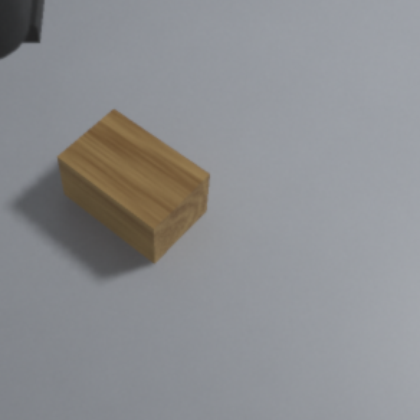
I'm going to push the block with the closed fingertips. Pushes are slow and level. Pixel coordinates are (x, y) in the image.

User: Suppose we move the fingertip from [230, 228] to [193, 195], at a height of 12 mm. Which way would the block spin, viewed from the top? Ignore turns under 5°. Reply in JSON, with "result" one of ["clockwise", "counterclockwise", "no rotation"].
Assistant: {"result": "counterclockwise"}
